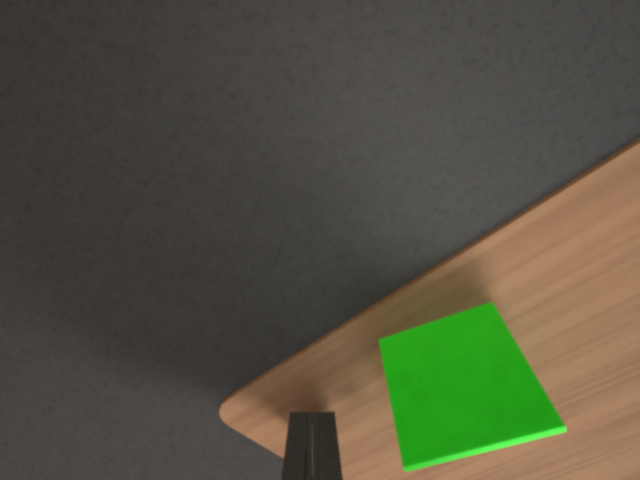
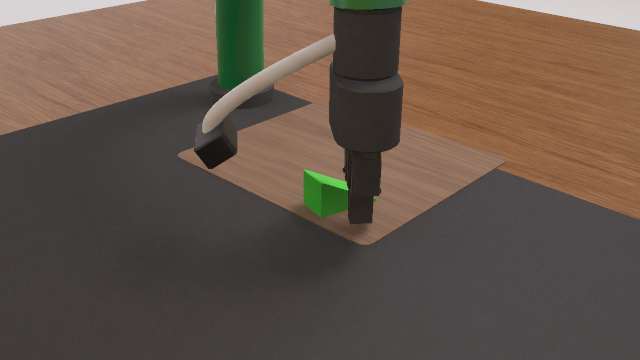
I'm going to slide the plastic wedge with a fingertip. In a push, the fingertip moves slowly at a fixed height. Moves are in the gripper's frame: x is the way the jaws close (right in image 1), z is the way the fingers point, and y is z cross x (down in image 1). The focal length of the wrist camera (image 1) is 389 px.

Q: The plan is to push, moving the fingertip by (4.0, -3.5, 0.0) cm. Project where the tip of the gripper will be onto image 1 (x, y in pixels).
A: (453, 356)

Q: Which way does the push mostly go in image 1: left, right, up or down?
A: right

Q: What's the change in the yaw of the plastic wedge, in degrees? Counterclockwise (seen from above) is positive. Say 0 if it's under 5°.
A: -37

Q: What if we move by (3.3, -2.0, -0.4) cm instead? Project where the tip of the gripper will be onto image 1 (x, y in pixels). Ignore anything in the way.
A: (424, 402)

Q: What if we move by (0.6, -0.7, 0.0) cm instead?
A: (329, 418)

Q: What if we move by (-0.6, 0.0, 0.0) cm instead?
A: (292, 431)

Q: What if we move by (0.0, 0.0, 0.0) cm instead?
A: (312, 431)

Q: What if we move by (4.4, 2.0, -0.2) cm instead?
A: (436, 469)
